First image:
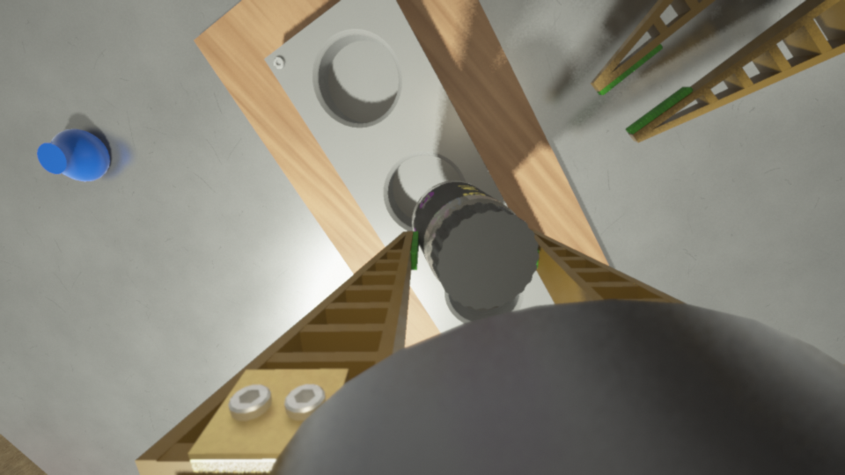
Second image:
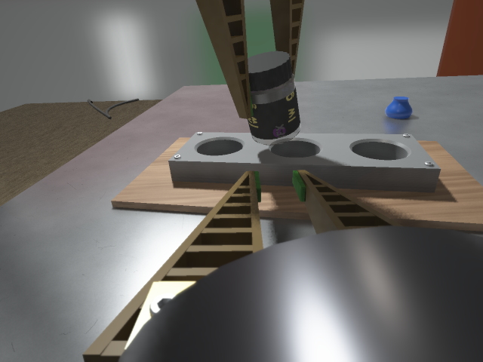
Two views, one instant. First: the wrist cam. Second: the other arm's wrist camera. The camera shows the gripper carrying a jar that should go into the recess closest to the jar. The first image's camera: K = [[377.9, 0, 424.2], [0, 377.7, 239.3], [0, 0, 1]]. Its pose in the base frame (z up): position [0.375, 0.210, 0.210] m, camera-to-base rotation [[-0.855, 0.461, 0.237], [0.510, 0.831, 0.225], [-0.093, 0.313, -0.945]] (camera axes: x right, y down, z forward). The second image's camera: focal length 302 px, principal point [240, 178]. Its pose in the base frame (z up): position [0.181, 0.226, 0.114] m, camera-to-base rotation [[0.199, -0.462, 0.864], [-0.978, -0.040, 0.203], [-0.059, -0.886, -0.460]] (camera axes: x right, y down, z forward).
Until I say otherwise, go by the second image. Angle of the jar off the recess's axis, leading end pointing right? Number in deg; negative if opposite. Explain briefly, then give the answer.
Leading end at [276, 132]
50 mm back along its center line: [263, 68]
If it were straight, that would be at [275, 63]
The difference has a component of 11.3 px left
At about 1.49 px/mm, that's 11.3 / 1.49 = 7.6 mm
Its back end leans asin(7.6 / 50) = 9° that way, so its leading end points right
Final answer: +9
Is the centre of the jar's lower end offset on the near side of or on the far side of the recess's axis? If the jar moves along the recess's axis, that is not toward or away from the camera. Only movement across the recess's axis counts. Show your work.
The second image: leading end at [276, 132], recess at [295, 146]
The first image: leading end at [451, 219], recess at [425, 194]
Let g be the gap along the axis, d the offset away from the second image's camera, and s the offset to the right in the second image
s ≈ -14.8 mm
In the second image it looks 10.8 mm out along the axis: 0.93 g + 0.37 d + 0.01 s = 10.8
In the first image it looks 5.3 mm out along the axis: 0.22 g + 0.84 d - 0.5 s = 5.3
Solving: g = 14.3 mm, d = -6.2 mm
Final answer: Near side
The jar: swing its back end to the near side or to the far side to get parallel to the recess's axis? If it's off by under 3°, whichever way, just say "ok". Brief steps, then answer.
If it were straight, the jar would be seen about 71° from end-on
It's seen about 59° from end-on
Its back end leans 71 - 59 = 12° to the near side, so its leading end points to the far side
Final answer: Far side
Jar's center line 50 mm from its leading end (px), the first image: [484, 257]
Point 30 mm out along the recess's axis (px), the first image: [418, 208]
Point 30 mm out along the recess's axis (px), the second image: [296, 109]
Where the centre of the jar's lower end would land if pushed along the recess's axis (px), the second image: [276, 150]
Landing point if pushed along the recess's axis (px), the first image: [451, 212]
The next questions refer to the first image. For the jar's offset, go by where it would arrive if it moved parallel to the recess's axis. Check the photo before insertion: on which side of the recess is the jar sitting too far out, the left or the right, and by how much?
The right, 13.6 mm
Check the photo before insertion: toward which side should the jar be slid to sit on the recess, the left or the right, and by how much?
The left, 13.6 mm
